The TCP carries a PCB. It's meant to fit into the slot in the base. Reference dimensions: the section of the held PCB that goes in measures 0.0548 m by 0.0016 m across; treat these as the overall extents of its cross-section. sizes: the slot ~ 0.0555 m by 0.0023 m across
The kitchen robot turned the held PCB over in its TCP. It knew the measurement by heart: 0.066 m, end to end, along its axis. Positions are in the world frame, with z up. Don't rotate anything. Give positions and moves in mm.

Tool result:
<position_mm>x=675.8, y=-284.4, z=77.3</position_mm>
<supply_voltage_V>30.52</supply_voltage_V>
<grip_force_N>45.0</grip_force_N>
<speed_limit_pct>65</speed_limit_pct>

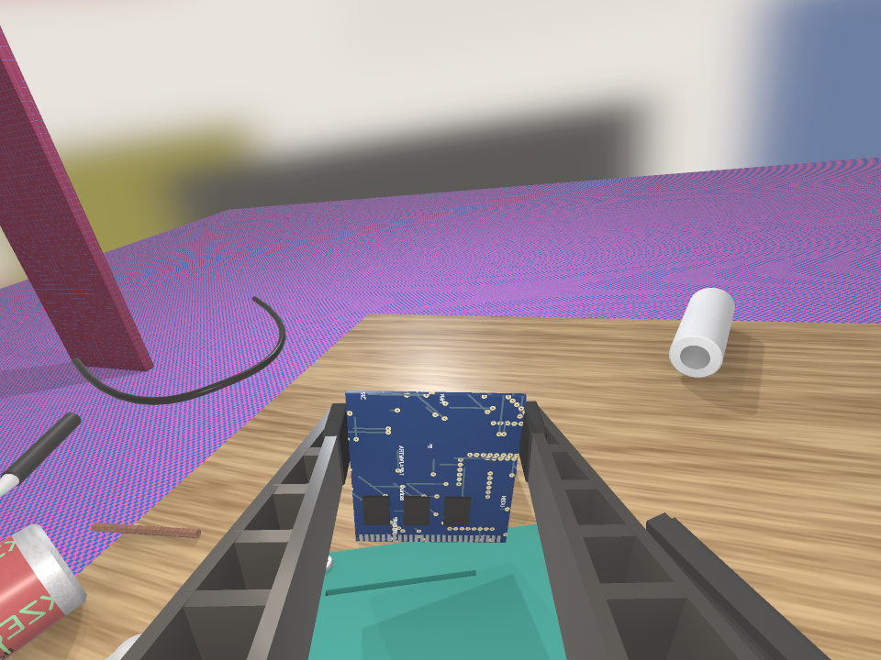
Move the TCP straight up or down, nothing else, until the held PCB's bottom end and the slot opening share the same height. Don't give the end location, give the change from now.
x=0.0, y=0.0, z=-11.1
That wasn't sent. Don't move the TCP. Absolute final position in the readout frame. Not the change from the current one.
x=675.8, y=-284.4, z=77.3
